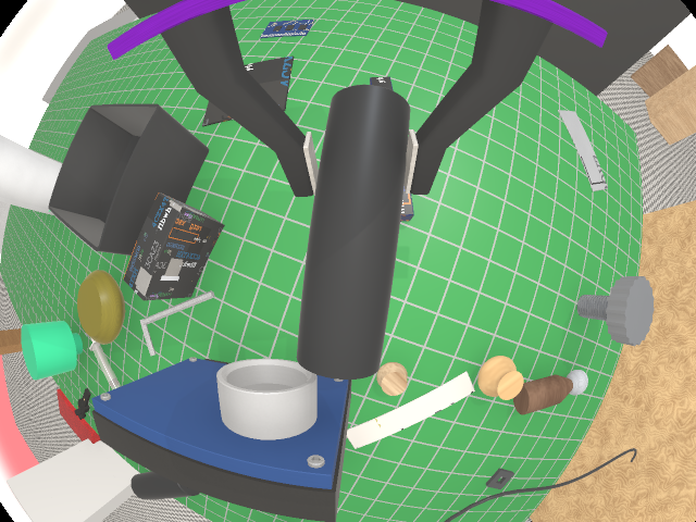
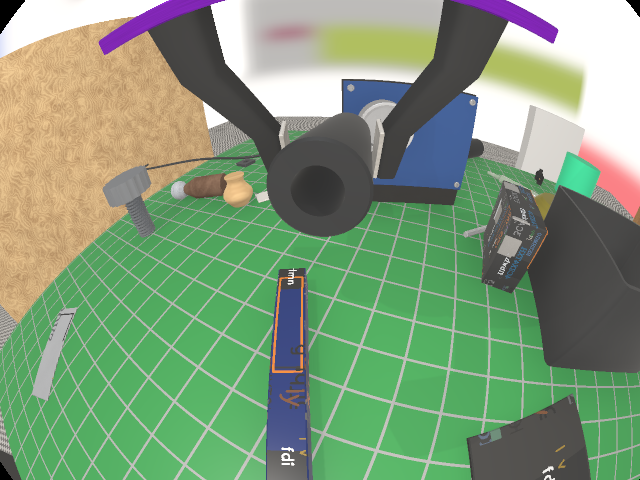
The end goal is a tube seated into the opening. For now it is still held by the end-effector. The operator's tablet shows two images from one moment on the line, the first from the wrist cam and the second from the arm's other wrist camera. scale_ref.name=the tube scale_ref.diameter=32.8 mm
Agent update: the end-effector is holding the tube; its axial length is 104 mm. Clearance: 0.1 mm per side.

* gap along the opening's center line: 6.8 mm
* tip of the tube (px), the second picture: (346, 135)
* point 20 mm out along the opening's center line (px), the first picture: (265, 324)
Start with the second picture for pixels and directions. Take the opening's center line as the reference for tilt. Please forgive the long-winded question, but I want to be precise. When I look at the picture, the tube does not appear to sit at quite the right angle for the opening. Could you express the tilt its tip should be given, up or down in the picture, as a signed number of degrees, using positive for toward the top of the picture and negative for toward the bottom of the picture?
+5°
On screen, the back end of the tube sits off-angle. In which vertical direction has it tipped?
Up
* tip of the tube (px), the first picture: (338, 360)
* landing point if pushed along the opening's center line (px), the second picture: (346, 133)
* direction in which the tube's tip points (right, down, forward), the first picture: [-0.13, 0.99, 0.05]
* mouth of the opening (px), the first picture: (266, 372)
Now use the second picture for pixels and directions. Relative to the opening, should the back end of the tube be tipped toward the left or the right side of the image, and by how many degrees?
Toward the right side, 6 degrees
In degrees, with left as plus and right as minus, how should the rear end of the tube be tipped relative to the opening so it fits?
-6°
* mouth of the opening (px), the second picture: (386, 130)
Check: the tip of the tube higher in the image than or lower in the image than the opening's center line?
lower
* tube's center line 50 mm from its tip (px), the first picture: (354, 232)
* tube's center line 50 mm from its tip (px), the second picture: (338, 151)
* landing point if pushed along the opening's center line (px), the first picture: (337, 376)
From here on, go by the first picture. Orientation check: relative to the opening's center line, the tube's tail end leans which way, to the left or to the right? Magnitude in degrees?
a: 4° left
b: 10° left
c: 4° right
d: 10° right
c
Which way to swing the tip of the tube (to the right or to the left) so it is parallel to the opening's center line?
right
